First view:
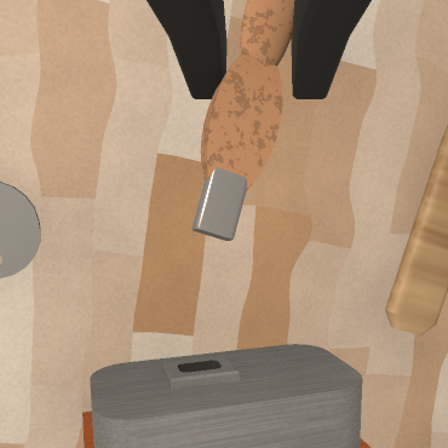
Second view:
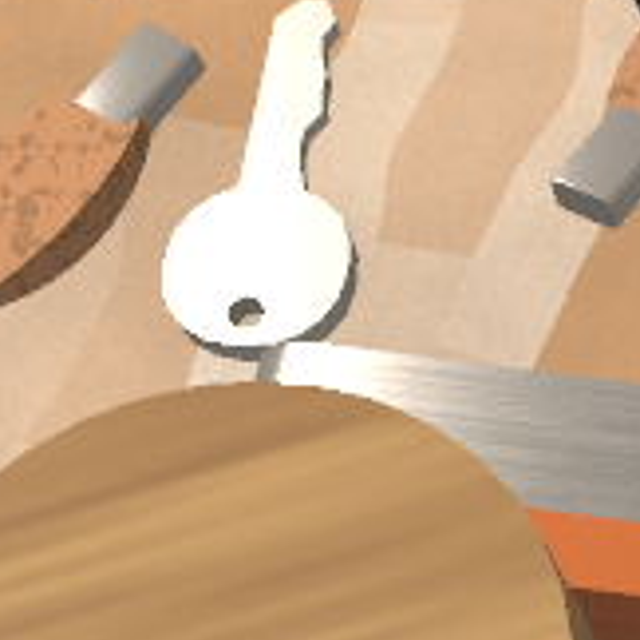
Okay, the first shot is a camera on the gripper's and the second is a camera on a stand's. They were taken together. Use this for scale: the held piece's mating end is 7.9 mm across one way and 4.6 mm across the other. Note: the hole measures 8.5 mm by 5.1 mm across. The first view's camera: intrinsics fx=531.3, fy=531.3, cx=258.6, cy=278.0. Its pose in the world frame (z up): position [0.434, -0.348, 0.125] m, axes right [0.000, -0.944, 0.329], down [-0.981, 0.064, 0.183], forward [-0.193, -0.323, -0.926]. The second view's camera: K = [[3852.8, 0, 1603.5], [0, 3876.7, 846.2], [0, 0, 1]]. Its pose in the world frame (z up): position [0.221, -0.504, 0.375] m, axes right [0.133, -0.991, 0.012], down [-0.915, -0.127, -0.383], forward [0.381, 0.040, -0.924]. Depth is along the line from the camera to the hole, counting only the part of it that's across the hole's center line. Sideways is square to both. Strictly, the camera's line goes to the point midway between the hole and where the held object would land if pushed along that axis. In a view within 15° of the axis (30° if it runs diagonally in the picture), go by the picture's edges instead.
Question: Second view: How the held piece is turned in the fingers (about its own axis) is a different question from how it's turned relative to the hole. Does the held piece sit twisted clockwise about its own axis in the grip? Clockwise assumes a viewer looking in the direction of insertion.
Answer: No
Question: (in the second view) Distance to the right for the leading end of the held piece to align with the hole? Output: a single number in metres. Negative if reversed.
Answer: -0.003
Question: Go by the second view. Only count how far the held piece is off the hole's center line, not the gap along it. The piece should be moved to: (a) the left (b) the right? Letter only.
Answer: a
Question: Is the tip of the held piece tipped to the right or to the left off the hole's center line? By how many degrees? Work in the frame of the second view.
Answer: Left, 21.6°
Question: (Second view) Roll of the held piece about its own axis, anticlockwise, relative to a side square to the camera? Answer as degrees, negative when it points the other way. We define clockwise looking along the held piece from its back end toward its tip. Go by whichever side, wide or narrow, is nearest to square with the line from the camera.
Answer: -33.8
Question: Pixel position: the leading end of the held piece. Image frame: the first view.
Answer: (212, 235)
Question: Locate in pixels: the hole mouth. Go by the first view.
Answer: (199, 366)
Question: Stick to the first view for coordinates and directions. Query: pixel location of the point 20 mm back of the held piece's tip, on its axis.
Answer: (238, 137)
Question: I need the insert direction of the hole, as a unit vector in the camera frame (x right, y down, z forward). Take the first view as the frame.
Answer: [0.00, 0.98, 0.19]
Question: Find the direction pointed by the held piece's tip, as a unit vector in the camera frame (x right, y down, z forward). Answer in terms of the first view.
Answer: [-0.25, 0.96, -0.09]
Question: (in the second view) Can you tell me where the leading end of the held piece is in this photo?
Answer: (583, 204)
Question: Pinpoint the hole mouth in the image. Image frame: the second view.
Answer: (493, 420)
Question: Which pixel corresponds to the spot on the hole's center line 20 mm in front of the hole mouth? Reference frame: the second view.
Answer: (540, 252)
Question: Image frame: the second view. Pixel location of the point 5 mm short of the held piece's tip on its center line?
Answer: (610, 173)
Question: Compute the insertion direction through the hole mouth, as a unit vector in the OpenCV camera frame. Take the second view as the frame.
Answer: [-0.13, 0.92, -0.38]
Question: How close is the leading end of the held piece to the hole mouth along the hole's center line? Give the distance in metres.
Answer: 0.026 m
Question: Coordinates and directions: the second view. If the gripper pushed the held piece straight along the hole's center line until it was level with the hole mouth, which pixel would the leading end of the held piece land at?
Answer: (523, 424)
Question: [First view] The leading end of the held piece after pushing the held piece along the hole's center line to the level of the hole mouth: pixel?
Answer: (214, 364)
